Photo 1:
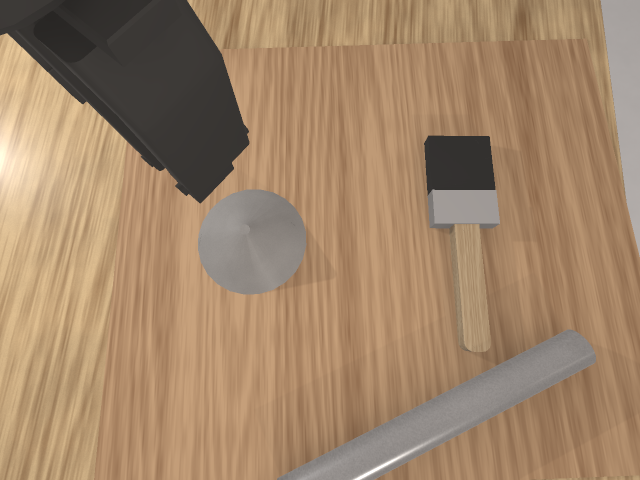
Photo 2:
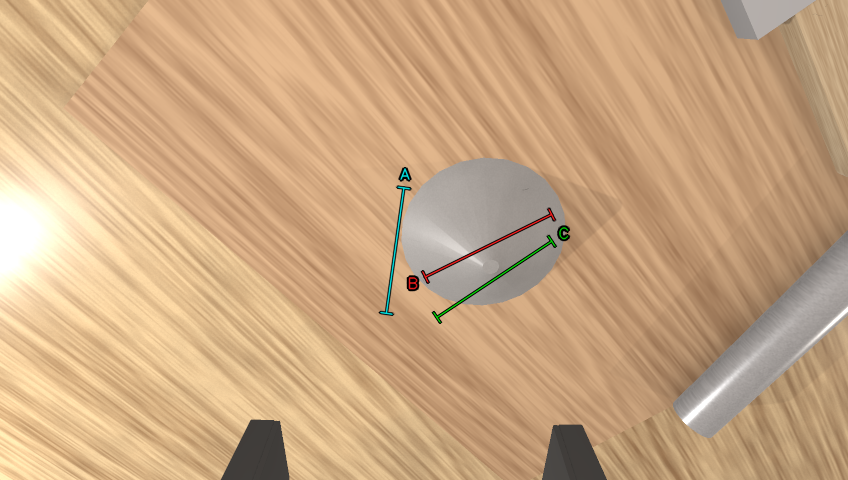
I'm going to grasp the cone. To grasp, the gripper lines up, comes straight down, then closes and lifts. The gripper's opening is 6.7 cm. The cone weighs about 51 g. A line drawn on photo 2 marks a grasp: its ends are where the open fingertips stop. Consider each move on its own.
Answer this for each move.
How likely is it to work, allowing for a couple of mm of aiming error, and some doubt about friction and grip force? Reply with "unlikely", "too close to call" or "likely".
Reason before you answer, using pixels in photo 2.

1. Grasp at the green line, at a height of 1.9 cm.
Open fingertips: (436, 317) and (551, 241)
Way in: clear.
The fingers overlap it by 1.1 cm from their tips.
They meet a corner or a slope.
That's too steep for friction to hold.
Answer: unlikely

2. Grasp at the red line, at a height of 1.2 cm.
Open fingertips: (425, 276) and (551, 214)
Way in: clear.
The fingers overlap it by 1.8 cm from their tips.
They meet a corner or a slope.
That's too steep for friction to hold.
Answer: unlikely
